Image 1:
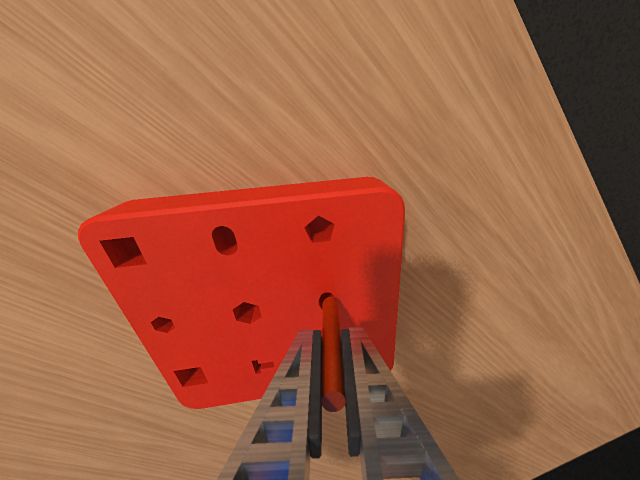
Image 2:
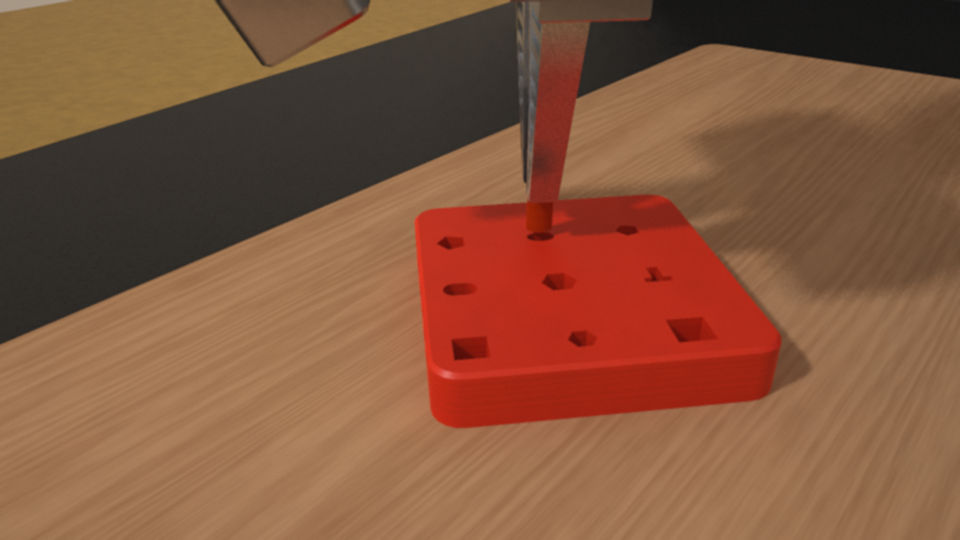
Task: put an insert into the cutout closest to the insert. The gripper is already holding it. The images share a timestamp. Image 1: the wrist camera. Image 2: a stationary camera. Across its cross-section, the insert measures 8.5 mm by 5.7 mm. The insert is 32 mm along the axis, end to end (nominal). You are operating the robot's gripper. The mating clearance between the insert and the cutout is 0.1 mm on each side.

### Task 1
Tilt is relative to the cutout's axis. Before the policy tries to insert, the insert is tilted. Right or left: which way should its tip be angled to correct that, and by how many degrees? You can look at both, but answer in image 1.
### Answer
Left, 5 degrees
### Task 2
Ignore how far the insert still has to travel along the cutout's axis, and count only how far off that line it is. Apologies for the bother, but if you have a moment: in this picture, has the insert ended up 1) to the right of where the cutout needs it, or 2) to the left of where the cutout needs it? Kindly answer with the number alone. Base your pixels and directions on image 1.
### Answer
1
